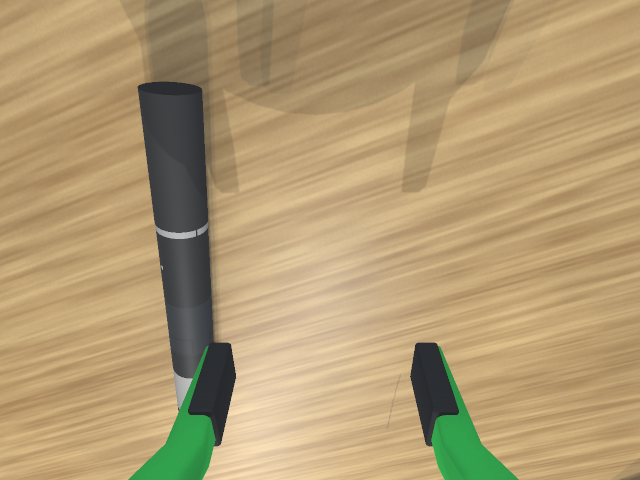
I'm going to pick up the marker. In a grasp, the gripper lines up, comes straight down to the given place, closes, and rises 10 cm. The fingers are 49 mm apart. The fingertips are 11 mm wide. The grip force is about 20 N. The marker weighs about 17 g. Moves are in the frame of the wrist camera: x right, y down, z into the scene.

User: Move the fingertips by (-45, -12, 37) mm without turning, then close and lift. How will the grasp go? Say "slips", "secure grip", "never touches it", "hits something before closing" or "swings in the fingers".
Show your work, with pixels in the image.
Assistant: Open fingertips: (131, 296) and (265, 296)
Their height above the table: 5 mm
Way in: clear.
The fingers overlap it by 11 mm from their tips.
Width at the pads: 16 mm
Once gripped, the pads press on it head-on.
Weight: about 17 g
Center of mass: (188, 293), 4 mm horizontally from the middle of where it's gripped
The pads can hold that.
Answer: secure grip

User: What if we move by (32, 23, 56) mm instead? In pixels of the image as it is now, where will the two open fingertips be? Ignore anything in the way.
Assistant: (339, 374) and (458, 374)

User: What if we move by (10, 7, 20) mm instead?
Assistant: (279, 364) and (430, 364)

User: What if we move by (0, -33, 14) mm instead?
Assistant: (243, 239) and (401, 239)

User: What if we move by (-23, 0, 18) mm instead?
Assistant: (175, 342) and (328, 342)
